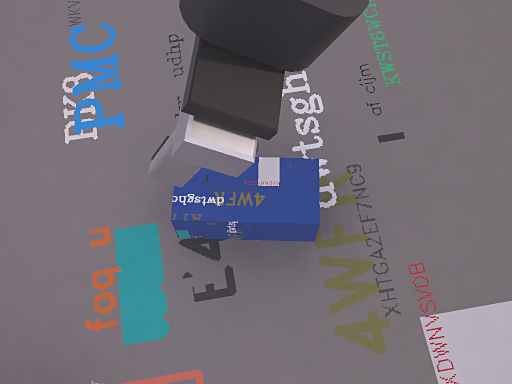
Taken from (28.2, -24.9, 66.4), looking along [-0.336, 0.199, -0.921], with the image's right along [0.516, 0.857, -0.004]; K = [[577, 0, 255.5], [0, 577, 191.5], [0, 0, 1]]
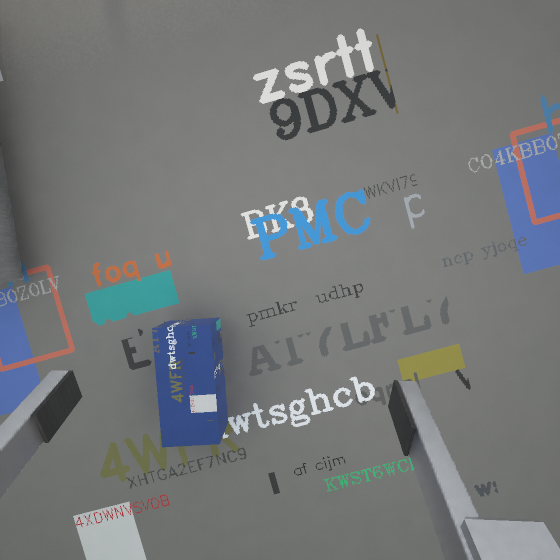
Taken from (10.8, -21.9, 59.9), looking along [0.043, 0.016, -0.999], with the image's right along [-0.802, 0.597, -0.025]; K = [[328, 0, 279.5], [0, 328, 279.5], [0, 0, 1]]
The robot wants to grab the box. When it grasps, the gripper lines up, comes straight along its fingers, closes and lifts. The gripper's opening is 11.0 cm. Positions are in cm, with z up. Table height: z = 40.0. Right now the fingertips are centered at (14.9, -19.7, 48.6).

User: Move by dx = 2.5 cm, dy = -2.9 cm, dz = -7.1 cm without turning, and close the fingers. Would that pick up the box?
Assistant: Yes
